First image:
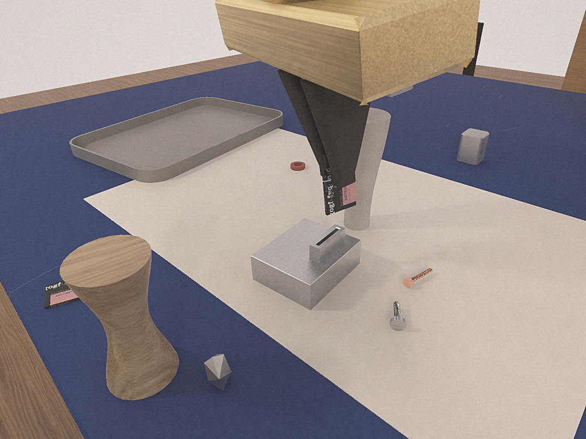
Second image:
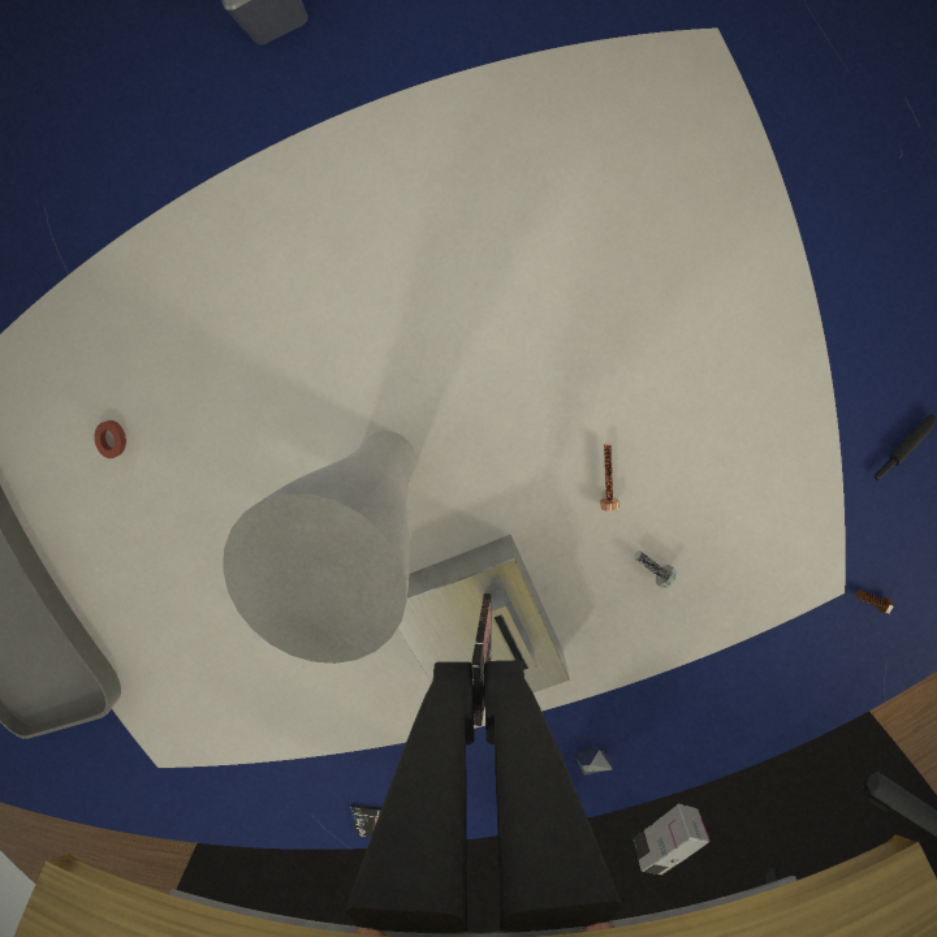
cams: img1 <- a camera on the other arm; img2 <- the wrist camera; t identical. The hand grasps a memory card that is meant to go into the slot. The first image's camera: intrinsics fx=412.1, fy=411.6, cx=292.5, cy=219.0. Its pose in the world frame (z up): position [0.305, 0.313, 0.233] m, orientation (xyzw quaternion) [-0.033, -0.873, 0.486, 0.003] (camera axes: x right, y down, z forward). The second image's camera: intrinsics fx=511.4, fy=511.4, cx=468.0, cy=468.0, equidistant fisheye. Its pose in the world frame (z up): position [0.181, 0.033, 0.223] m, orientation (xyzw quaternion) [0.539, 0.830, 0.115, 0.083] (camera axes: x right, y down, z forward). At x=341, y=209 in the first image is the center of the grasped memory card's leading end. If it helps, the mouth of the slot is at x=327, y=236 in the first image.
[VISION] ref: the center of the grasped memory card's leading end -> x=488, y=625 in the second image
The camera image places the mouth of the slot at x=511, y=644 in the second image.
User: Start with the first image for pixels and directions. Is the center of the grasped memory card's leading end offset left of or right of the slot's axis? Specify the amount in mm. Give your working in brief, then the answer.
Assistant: Leading end at x=341, y=209, slot at x=327, y=236
Gap along the axis ≈ 11.3 mm
Pushed straight in, it lands at x=340, y=223
Its miss has a component of 12.4 px right
Scale that way ≈ 1.48 px/mm
Offset = 12.4 / 1.48 = 8.4 mm
Answer: 8.4 mm right
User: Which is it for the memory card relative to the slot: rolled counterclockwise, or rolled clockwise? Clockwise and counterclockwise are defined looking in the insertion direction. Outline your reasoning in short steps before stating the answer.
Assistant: Across its leading end, its midline runs from x=326, y=215 to x=355, y=204
Matched to the slot, that would run from x=331, y=217 to x=350, y=203
So it's rolled about 22° clockwise
Answer: Clockwise
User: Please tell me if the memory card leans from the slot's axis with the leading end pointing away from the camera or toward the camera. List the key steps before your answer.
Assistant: If it were straight, the memory card would be seen about 60° from end-on
It's seen about 64° from end-on
Its rear end leans 64 - 60 = 4° away from the camera, so its leading end points toward the camera
Answer: Toward
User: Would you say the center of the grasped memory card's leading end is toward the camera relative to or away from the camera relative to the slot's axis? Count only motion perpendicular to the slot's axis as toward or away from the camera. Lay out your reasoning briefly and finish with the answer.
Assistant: The first image: leading end at x=341, y=209, slot at x=327, y=236
The second image: leading end at x=488, y=625, slot at x=511, y=644
Let g be the gap along the axis, d the offset away from the first image's camera, and s the offset to the right in the first image
s ≈ 8.4 mm
In the first image it looks 18.0 mm out along the axis: 0.83 g + 0.56 d - 0.01 s = 18.0
In the second image it looks -6.6 mm out along the axis: 0.59 g - 0.52 d - 0.62 s = -6.6
Solving: g = 11.3 mm, d = 15.5 mm
Answer: Away
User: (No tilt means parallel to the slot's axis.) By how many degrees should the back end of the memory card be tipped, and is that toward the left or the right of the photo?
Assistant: 5°, toward the right.
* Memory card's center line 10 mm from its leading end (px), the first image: x=340, y=196
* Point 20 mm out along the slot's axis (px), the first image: x=328, y=210
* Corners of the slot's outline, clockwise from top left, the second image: x=494, y=618, x=500, y=616, x=526, y=667, x=520, y=670
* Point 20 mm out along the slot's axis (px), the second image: x=514, y=680
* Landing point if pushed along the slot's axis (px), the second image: x=487, y=606
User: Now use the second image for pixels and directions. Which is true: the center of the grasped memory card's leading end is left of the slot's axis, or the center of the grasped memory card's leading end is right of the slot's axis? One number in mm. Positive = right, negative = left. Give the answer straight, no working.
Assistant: -7.1
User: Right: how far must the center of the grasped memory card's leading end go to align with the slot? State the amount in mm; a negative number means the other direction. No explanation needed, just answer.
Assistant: +7.1
